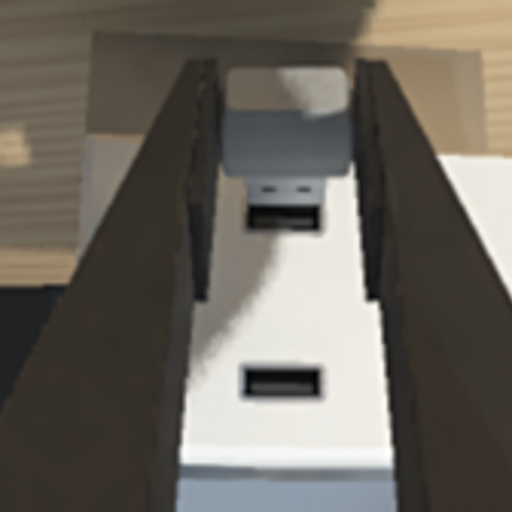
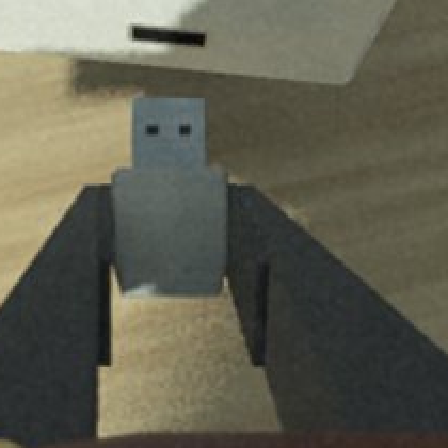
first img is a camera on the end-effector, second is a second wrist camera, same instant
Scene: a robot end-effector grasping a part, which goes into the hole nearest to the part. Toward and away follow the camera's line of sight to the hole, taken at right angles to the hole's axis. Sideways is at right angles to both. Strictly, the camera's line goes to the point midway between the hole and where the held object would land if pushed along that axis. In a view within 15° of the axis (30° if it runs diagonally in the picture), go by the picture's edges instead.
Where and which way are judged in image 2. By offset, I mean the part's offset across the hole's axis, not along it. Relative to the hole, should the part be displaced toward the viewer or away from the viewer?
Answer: Toward the viewer
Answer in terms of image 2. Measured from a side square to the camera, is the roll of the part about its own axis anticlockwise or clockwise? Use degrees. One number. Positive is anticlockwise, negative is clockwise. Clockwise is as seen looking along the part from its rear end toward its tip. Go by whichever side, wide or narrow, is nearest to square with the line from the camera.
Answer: -4
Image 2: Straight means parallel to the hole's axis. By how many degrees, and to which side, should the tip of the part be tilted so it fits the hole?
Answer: 6° to the right
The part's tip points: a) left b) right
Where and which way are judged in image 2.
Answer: a
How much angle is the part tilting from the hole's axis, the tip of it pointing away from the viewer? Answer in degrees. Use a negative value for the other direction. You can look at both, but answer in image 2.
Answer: -8
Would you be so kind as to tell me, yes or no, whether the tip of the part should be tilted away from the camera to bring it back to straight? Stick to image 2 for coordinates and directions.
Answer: Yes
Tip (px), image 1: (286, 191)
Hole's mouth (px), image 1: (283, 216)
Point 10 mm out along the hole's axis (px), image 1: (290, 199)
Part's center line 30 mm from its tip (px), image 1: (286, 96)
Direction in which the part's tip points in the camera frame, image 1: [0.00, 0.48, 0.88]
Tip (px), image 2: (167, 100)
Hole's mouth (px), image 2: (168, 36)
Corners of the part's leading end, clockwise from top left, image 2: (131, 96), (205, 96), (202, 104), (130, 104)
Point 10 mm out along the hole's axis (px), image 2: (163, 90)
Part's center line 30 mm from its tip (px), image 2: (170, 284)
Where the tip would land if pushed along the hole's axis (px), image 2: (173, 39)
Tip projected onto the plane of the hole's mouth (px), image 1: (278, 210)
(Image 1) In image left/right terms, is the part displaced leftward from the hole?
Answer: Yes
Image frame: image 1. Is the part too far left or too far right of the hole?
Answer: left
